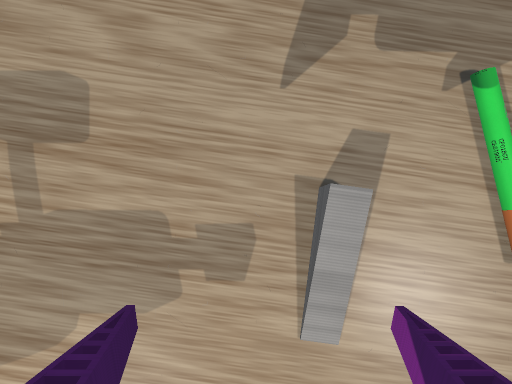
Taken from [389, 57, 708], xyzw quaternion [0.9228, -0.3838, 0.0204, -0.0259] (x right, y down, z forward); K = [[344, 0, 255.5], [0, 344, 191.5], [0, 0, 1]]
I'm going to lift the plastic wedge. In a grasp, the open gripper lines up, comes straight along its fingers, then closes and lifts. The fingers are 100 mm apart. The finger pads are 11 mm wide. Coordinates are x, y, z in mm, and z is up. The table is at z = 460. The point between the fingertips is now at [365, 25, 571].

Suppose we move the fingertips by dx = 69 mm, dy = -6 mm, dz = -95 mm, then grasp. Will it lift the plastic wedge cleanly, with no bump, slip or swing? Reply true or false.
true
